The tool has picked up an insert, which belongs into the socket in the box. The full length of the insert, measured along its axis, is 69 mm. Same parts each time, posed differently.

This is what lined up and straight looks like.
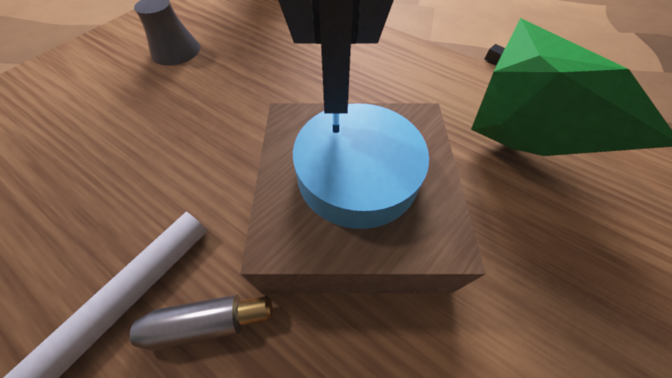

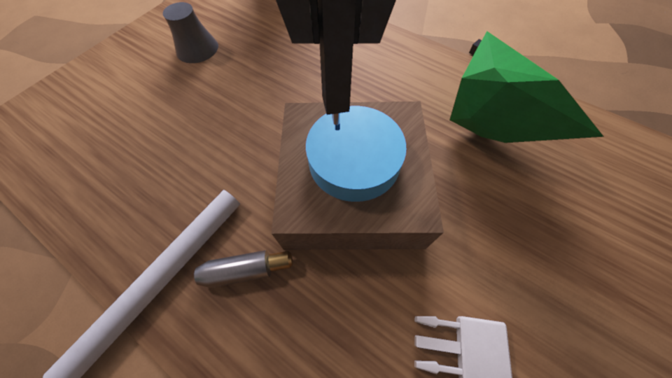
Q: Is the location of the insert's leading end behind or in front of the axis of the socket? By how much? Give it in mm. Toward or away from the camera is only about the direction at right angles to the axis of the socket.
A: In front, 24.8 mm
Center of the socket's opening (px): (337, 126)
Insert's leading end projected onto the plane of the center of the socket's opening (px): (336, 164)

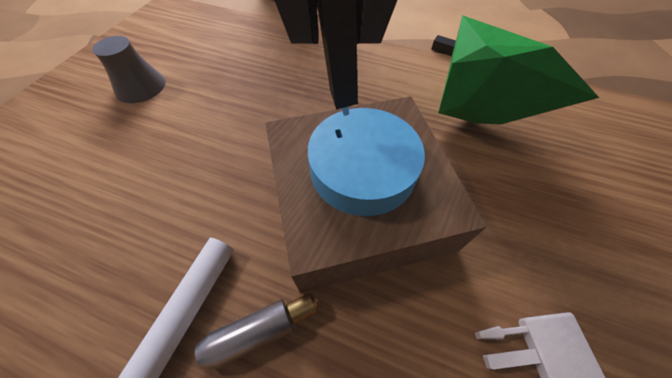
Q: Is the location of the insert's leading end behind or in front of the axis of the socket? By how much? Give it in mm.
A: In front, 4.2 mm
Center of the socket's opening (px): (338, 133)
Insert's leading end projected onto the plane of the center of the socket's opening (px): (344, 140)

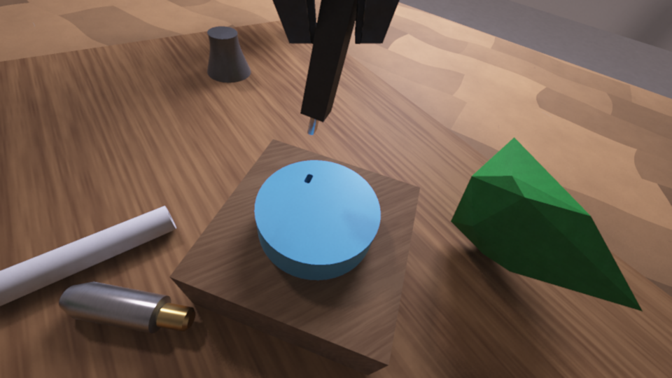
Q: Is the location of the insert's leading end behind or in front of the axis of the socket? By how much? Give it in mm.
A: Behind, 0.1 mm
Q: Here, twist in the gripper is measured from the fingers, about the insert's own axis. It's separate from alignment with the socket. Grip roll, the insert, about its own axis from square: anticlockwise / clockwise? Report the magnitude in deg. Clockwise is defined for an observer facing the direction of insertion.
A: Clockwise, 17°
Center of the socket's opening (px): (308, 178)
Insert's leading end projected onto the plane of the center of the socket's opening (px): (308, 178)
